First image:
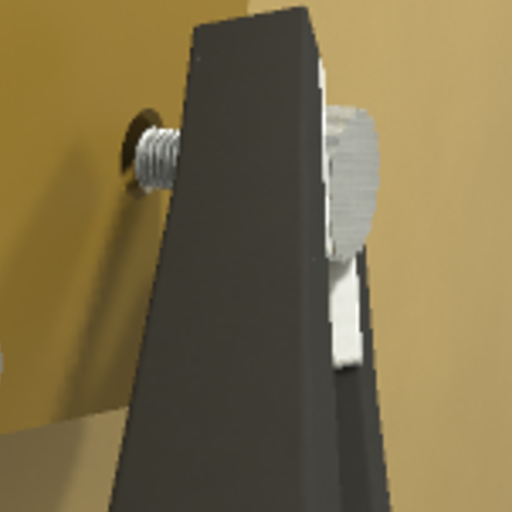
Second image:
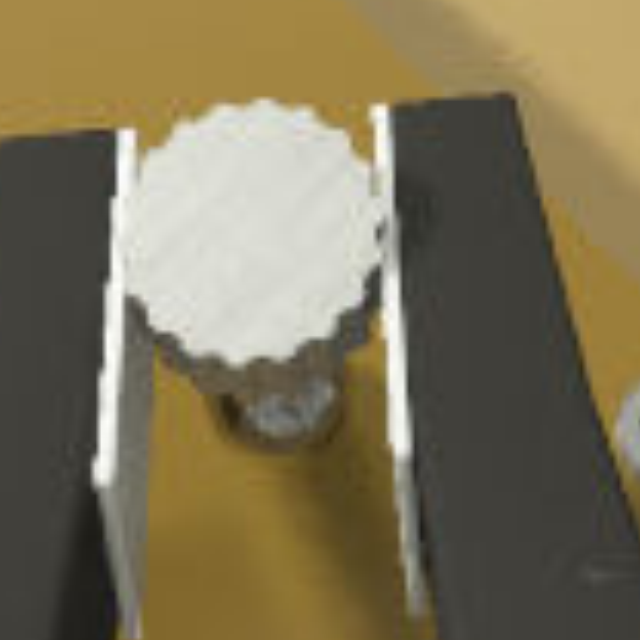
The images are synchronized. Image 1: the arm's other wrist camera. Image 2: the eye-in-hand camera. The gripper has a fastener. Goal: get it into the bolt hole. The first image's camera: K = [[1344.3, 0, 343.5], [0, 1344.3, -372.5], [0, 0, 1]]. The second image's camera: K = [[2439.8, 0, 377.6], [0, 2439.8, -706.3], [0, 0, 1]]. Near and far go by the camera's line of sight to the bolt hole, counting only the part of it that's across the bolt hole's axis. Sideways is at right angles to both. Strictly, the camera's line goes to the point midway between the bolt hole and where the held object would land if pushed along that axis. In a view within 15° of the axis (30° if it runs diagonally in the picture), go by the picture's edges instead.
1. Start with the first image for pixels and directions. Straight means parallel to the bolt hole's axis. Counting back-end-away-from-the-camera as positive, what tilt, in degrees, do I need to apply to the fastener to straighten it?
-2 degrees
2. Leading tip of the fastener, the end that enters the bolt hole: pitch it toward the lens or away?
Away
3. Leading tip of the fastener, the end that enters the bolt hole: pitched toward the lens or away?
Toward the lens
